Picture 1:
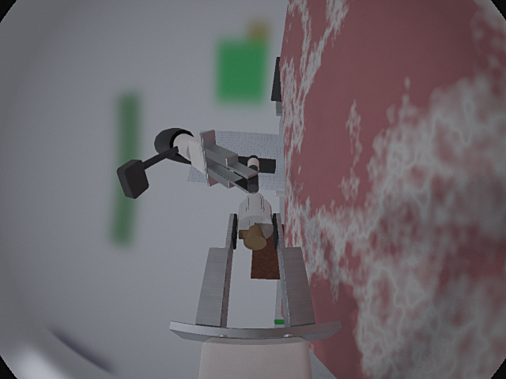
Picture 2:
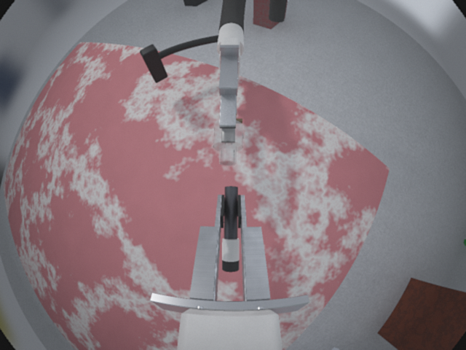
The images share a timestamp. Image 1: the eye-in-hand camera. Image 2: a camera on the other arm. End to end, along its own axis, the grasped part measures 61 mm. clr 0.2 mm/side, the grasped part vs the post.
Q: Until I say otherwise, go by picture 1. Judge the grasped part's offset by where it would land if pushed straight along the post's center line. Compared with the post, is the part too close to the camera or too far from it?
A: Too close
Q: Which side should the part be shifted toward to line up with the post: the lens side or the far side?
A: the far side
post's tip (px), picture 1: (253, 189)
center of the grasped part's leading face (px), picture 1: (254, 199)
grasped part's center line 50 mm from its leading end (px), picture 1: (255, 233)
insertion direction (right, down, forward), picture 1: [0.00, -0.55, 0.84]
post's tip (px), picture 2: (231, 187)
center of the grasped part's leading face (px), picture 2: (227, 163)
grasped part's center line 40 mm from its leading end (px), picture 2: (228, 129)
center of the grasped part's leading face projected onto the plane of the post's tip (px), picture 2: (227, 187)
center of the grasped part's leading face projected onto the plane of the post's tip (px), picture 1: (254, 186)
